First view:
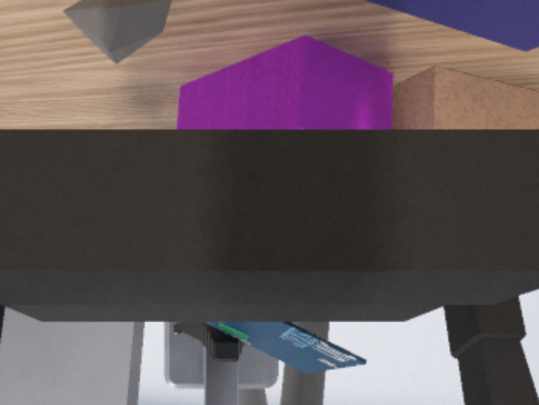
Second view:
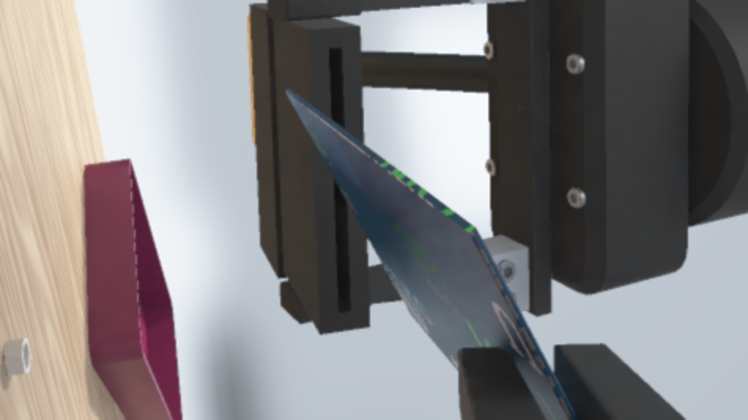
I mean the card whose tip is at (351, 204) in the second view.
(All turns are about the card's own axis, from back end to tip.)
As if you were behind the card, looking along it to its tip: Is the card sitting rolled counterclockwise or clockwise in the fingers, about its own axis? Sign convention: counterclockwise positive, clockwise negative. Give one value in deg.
26.6
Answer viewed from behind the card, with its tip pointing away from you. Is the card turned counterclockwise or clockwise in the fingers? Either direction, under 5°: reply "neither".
counterclockwise
